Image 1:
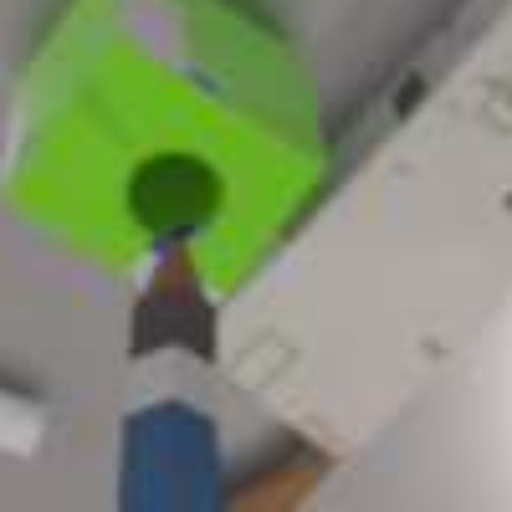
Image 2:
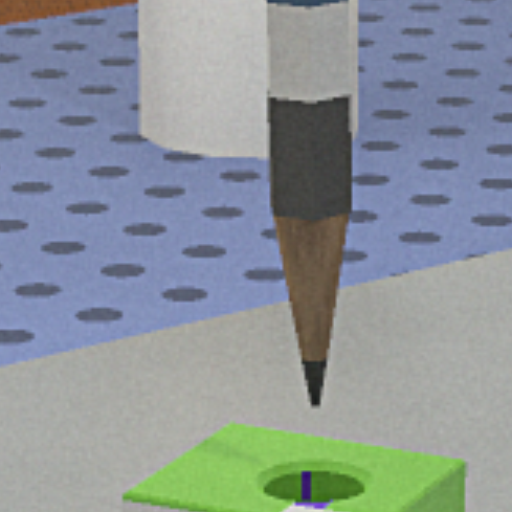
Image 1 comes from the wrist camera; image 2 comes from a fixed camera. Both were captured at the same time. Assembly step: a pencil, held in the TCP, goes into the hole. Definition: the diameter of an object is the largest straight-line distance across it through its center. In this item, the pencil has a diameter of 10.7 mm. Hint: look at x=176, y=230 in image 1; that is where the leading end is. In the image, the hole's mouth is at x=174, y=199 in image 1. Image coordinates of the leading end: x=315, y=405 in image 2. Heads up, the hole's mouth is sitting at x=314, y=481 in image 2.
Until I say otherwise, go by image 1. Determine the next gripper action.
It's lined up and straight, so push it straight in.
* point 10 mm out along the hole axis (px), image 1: x=175, y=230
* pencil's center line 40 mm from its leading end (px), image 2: x=308, y=84
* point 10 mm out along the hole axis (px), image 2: x=314, y=403
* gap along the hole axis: 9.7 mm
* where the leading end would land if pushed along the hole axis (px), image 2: x=315, y=481
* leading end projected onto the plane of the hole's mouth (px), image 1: x=175, y=199
